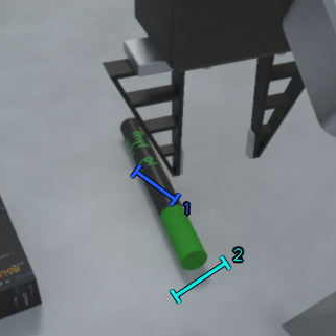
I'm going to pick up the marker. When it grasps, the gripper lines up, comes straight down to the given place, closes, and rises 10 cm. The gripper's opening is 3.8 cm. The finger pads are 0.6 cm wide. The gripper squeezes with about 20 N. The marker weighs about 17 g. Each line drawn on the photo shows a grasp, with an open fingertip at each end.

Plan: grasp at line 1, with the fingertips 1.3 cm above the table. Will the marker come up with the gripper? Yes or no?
No
